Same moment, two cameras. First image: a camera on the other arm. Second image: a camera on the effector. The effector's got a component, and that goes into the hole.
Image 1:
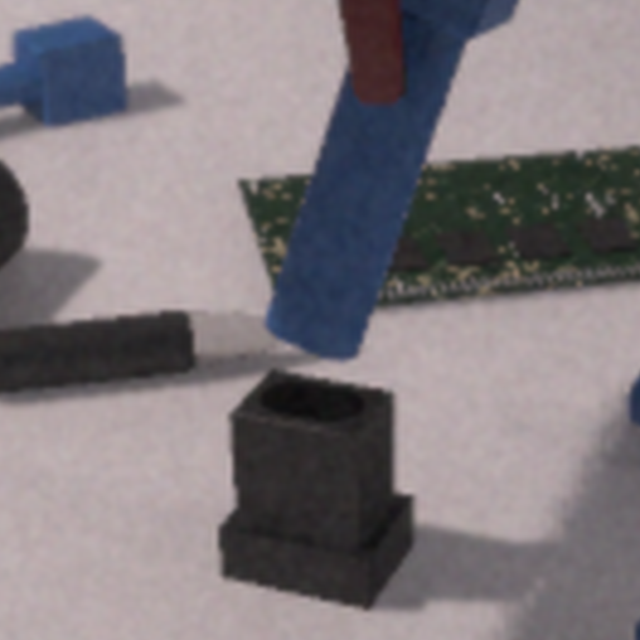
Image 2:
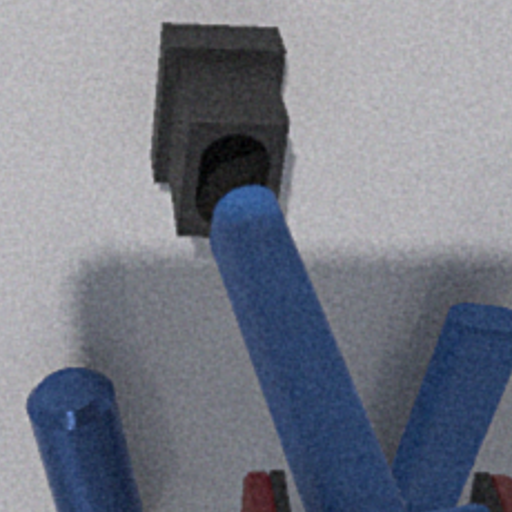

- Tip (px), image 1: [309, 342]
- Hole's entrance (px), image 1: [311, 400]
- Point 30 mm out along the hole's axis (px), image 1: [304, 200]
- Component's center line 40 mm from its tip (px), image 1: [402, 67]
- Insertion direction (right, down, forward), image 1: [-0.01, 0.86, 0.51]
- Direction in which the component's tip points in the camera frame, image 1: [-0.32, 0.86, 0.39]
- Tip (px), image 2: [241, 218]
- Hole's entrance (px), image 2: [232, 182]
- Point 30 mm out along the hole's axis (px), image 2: [262, 316]
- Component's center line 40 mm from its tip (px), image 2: [346, 490]
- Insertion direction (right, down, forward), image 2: [-0.03, -0.53, 0.85]
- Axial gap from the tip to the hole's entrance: 9 mm
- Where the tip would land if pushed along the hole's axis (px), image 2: [232, 182]
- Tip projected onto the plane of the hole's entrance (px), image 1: [312, 400]
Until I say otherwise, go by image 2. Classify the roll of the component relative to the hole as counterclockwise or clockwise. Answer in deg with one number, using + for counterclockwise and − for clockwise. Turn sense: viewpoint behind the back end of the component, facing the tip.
+3
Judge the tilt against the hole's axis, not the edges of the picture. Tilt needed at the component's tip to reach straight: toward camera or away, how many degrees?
Away, 18°
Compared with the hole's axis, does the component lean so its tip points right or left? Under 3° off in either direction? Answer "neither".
Left
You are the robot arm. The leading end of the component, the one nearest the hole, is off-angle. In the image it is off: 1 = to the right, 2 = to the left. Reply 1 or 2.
2
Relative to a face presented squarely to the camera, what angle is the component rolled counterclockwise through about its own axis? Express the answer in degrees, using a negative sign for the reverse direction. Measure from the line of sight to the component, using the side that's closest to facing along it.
-20
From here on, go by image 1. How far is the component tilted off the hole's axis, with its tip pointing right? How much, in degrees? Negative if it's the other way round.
-19
